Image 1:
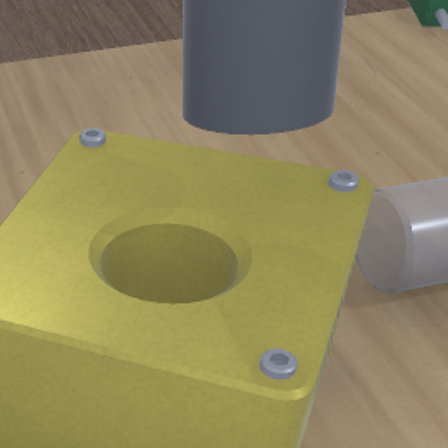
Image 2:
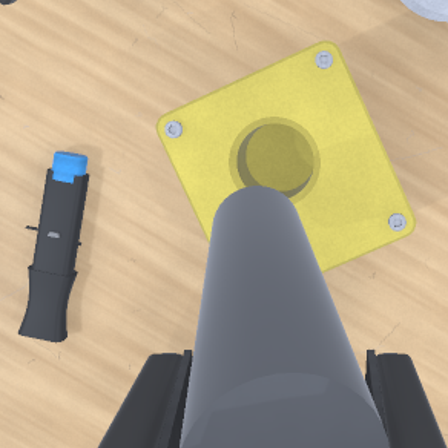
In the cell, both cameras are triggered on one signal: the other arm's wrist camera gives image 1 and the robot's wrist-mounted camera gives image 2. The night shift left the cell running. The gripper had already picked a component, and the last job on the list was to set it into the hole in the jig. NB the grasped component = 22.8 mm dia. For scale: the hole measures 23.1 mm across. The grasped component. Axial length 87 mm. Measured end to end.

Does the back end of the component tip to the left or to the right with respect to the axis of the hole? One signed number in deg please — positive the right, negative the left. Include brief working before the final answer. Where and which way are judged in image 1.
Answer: Tip at [256, 110]
10 mm back along its center line: [260, 42]
If it were straight, that would be at [266, 45]
The difference has a component of 6.2 px to the left
At about 6.94 px/mm, that's 6.2 / 6.94 = 0.9 mm
Its back end leans asin(0.9 / 10) = 5° that way, so its tip points to the right
Answer: -5

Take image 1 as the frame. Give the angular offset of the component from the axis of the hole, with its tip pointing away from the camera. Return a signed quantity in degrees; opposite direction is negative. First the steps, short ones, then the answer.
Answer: Tip at [256, 110]
10 mm back along its center line: [260, 42]
If it were straight, that would be at [266, 45]
The difference has a component of 4.7 px further from the camera
At about 2.86 px/mm, that's 4.7 / 2.86 = 1.6 mm
Its back end leans asin(1.6 / 10) = 9° that way, so its tip points nearer to the camera
Answer: -9

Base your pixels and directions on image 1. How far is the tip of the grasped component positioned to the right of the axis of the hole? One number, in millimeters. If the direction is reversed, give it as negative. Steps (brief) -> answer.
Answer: Tip at [256, 110], hole at [169, 252]
Gap along the axis ≈ 20.5 mm
Pushed straight in, it lands at [239, 222]
Its miss has a component of 65.9 px to the right
Scale that way ≈ 5.97 px/mm
Offset = 65.9 / 5.97 = 11.0 mm
Answer: 11.0

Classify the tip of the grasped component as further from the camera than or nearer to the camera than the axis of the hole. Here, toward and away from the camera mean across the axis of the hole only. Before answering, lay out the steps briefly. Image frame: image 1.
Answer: Tip at [256, 110], hole at [169, 252]
Gap along the axis ≈ 20.5 mm
Pushed straight in, it lands at [239, 222]
Its miss has a component of 35.8 px further from the camera
Scale that way ≈ 3.4 px/mm
Offset = 35.8 / 3.4 = 10.5 mm
Answer: Further
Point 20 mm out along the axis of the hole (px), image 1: [178, 142]
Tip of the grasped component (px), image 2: [256, 228]
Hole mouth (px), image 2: [274, 162]
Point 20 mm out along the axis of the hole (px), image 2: [266, 170]
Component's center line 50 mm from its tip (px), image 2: [267, 316]
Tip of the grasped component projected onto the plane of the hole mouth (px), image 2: [266, 213]

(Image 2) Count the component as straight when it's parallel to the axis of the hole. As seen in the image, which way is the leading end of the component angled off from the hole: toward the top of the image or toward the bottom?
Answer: top

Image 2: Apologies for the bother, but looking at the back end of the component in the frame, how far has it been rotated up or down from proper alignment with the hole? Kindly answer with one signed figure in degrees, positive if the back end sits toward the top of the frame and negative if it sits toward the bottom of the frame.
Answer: -4°
